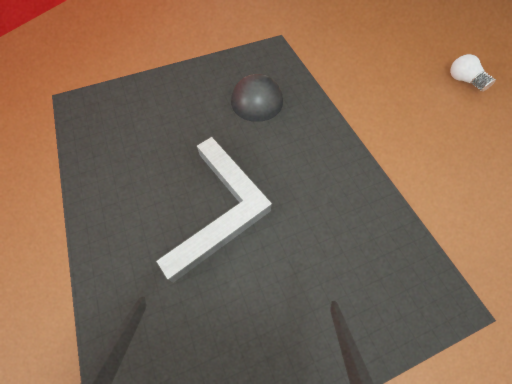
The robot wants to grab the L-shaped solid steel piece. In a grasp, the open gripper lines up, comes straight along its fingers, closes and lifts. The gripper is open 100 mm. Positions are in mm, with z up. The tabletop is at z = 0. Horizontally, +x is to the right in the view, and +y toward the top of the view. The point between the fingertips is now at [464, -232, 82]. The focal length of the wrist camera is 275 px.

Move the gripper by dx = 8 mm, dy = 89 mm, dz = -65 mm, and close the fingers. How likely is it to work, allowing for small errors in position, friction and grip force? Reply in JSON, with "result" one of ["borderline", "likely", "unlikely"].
{"result": "unlikely"}

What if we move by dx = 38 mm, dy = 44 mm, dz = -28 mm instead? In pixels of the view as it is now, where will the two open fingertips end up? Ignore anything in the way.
[225, 239] and [368, 242]

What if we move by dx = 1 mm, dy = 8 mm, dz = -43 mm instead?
[171, 296] and [315, 299]
